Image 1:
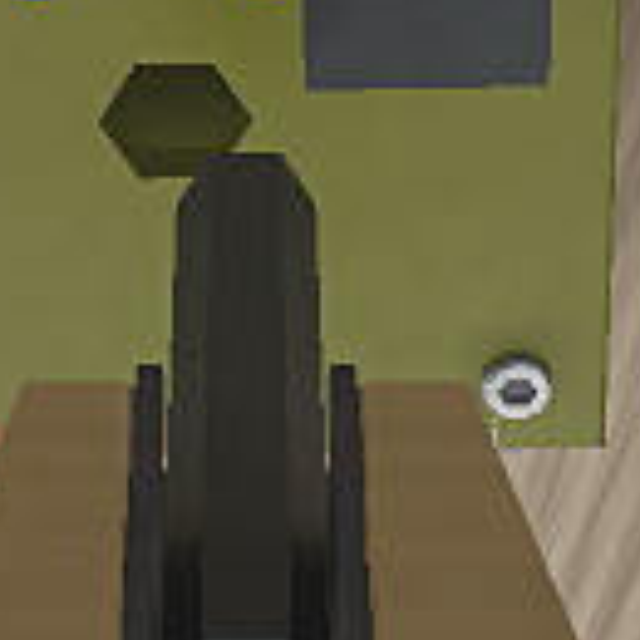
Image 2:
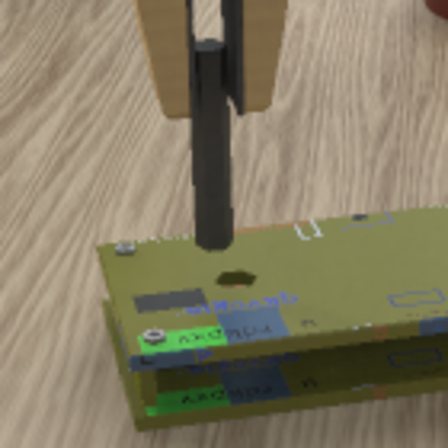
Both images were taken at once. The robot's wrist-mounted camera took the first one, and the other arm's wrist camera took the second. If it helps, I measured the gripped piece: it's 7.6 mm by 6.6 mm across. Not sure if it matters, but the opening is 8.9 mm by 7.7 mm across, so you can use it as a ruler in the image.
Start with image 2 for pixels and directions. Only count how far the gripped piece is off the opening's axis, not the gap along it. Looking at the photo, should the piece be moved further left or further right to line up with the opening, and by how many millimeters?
Further right, 3.9 mm
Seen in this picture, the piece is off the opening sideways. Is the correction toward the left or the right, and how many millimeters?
Toward the right, 3.9 mm
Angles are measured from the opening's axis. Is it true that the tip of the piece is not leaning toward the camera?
Yes
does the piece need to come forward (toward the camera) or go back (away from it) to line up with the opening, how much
back, 0.6 mm
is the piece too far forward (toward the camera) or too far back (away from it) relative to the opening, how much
too far forward, 0.6 mm
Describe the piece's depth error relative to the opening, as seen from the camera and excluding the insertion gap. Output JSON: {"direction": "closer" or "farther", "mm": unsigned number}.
{"direction": "closer", "mm": 0.6}
